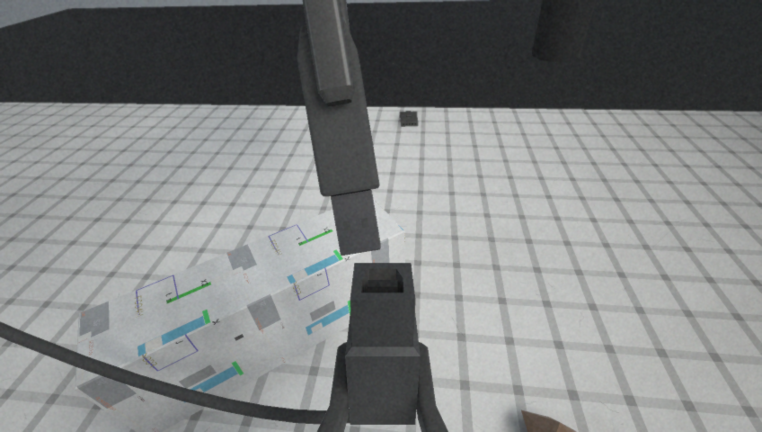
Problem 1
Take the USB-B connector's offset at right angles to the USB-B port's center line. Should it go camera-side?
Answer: Yes.
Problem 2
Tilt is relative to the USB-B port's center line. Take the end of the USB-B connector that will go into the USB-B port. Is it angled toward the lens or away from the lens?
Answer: Toward the lens
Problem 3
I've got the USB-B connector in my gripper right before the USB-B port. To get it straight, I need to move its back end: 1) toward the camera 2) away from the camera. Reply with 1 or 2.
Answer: 1
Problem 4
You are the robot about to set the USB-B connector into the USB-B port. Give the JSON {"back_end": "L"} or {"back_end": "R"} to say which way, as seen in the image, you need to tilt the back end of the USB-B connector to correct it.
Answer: {"back_end": "R"}
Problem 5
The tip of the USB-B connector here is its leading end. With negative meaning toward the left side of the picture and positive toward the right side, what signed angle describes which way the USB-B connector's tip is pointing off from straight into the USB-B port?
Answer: +8.5°
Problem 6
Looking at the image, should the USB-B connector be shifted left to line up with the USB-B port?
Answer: No
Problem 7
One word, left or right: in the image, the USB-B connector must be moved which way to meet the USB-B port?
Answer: right
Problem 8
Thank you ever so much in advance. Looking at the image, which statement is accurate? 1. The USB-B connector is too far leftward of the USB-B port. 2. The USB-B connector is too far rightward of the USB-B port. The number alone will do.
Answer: 1
